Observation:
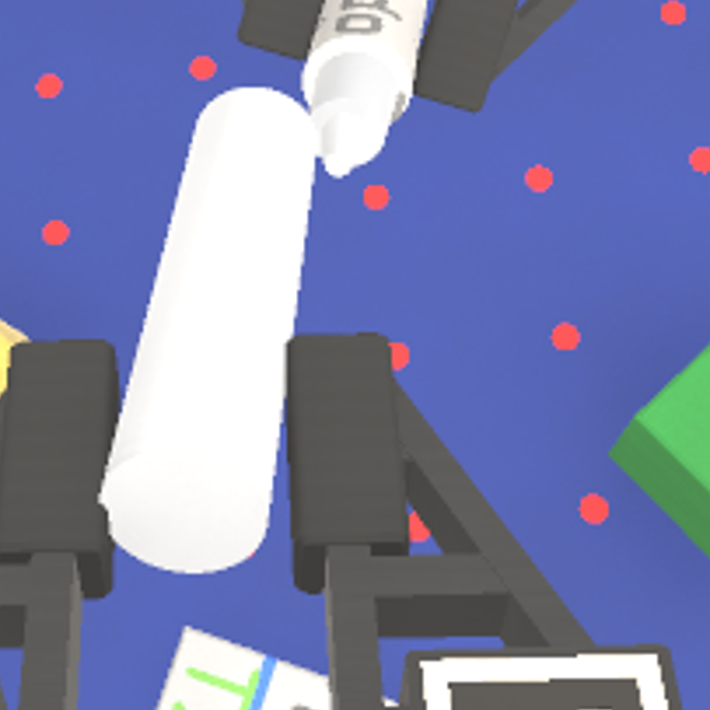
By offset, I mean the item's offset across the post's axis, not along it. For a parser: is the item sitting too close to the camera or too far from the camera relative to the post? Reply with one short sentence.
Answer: It is too close to the camera.

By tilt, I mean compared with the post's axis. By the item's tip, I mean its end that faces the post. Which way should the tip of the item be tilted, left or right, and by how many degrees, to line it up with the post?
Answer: Right, 4 degrees

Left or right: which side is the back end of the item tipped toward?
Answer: Right

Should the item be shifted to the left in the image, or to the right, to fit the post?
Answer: It should be shifted to the right.

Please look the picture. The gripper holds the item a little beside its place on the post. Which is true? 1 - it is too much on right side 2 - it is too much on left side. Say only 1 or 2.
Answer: 2
